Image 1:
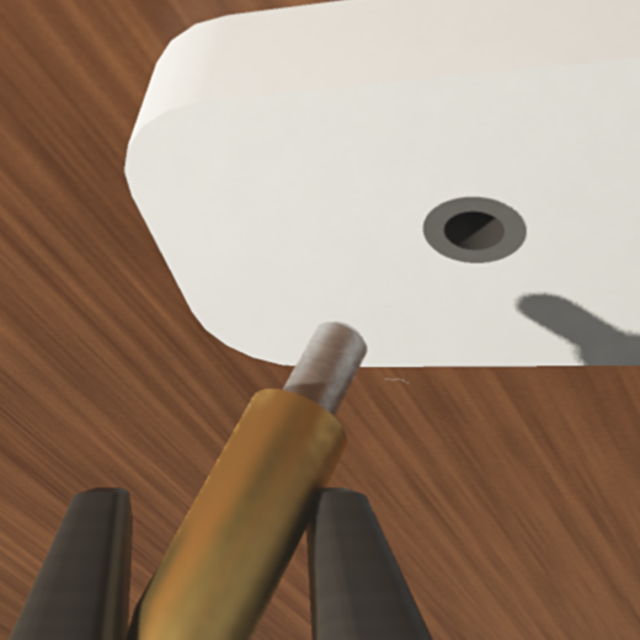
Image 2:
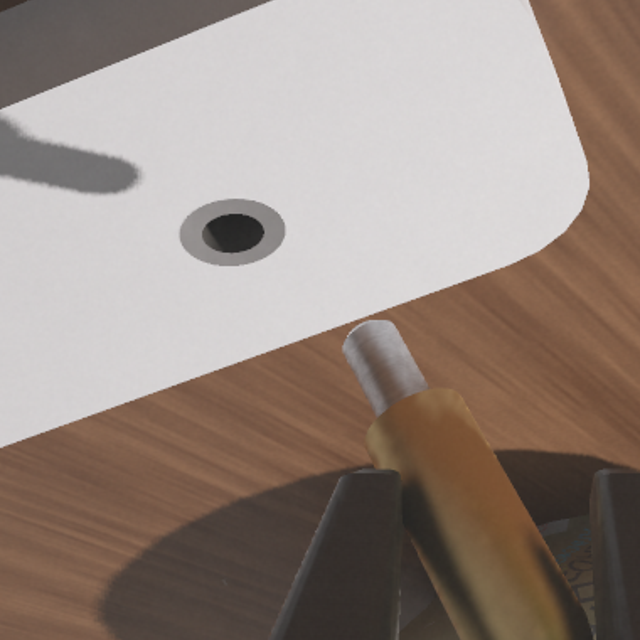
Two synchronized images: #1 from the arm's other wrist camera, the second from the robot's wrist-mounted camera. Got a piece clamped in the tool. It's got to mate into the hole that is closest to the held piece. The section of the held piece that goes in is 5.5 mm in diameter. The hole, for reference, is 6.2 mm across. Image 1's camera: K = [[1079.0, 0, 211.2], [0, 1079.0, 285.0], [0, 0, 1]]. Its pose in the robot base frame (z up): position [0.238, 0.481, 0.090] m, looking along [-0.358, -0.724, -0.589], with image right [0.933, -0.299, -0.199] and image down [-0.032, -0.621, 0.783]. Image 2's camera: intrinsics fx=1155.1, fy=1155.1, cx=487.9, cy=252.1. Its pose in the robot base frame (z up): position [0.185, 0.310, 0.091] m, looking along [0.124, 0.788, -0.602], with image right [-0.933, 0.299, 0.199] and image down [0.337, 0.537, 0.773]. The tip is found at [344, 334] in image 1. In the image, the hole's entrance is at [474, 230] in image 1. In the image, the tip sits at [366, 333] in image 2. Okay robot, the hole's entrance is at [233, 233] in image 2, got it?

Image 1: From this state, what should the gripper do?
Tilt the piece's tail end 15.5° right, pivoting on its tip. Move the piece 11.7 mm right. Then slide it straight in.
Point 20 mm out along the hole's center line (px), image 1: [462, 390]
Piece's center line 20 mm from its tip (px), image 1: [256, 502]
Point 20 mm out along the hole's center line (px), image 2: [247, 399]
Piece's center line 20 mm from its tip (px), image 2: [458, 505]
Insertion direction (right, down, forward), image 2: [-0.20, -0.77, 0.60]
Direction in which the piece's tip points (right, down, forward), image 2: [-0.45, -0.70, 0.56]
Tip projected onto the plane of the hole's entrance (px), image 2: [345, 212]
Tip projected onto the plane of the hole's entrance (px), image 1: [362, 218]
